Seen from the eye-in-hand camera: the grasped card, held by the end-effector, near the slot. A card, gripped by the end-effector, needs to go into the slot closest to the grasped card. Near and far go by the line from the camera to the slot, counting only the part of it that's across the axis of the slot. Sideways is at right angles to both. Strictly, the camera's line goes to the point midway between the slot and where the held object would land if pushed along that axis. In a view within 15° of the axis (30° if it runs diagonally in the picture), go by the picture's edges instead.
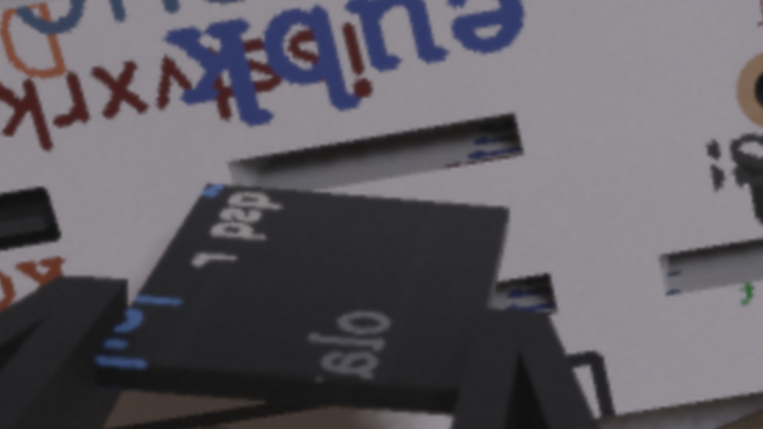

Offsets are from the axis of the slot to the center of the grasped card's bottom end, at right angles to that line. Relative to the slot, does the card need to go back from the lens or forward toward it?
Back from the lens, 1.4 mm.

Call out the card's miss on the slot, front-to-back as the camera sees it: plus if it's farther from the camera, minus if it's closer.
-1.4 mm

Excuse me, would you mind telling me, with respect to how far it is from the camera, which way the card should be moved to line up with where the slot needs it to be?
Farther from the camera

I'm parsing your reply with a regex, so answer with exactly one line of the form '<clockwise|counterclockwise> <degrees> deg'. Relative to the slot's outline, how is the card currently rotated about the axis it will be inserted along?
clockwise 15.2 deg

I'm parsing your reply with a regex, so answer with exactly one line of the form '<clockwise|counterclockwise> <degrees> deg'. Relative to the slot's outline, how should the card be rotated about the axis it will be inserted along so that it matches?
counterclockwise 15.2 deg

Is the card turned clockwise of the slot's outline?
Yes.

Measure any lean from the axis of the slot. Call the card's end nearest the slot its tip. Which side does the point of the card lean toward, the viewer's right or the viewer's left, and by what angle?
The viewer's left, 2.4°

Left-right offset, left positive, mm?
-0.8 mm

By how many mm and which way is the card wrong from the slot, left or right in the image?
0.8 mm right

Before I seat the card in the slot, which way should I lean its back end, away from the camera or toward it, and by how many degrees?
Toward the camera, by 2.3 degrees.

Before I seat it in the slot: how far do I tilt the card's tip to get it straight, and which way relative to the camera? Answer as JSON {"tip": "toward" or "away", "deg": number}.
{"tip": "away", "deg": 2.3}
